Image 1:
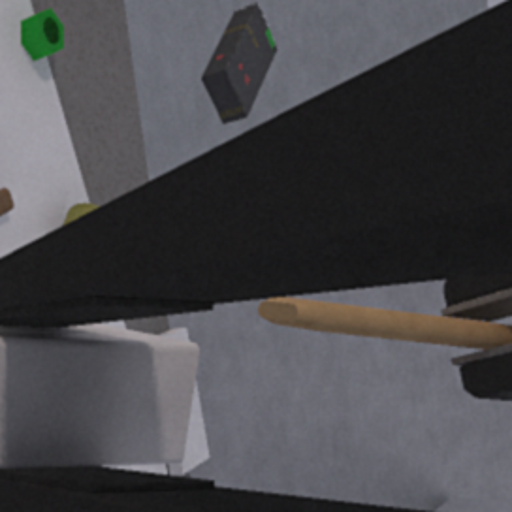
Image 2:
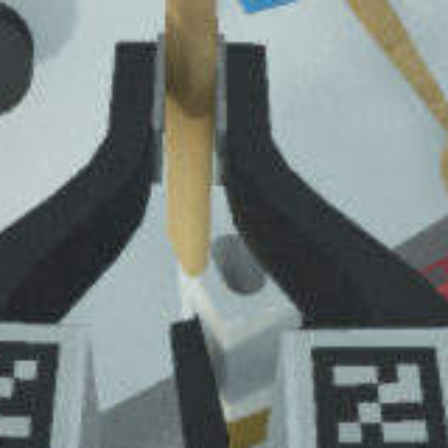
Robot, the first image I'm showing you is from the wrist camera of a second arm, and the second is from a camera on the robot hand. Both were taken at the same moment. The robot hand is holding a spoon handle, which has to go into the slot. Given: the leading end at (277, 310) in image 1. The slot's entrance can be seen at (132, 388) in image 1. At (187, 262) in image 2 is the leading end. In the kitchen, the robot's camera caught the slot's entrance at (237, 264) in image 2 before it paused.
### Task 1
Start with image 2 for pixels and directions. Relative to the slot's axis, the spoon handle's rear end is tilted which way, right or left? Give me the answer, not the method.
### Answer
right
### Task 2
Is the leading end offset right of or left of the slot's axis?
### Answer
left
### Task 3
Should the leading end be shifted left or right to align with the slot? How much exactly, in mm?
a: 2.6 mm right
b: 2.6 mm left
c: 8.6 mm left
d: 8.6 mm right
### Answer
d
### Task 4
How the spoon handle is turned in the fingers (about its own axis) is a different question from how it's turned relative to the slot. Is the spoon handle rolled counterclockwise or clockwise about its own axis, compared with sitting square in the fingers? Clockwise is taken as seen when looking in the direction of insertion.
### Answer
counterclockwise
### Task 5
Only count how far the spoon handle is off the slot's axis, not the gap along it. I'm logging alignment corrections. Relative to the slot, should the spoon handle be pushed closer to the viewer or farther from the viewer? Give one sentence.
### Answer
It should be pushed farther from the viewer.
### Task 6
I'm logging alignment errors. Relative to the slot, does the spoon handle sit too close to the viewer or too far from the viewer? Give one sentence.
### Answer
It sits too close to the viewer.
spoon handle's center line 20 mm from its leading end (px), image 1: (385, 323)
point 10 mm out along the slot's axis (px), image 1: (190, 388)
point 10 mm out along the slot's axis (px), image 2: (237, 229)
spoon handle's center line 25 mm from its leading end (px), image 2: (188, 156)
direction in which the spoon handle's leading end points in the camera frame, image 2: [-0.01, 0.71, 0.70]
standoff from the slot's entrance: 16.0 mm
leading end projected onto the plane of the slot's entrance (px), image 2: (191, 316)
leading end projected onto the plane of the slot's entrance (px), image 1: (182, 306)
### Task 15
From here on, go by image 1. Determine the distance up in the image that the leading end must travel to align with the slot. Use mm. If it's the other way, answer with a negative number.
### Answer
-11.0
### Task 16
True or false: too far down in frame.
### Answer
False
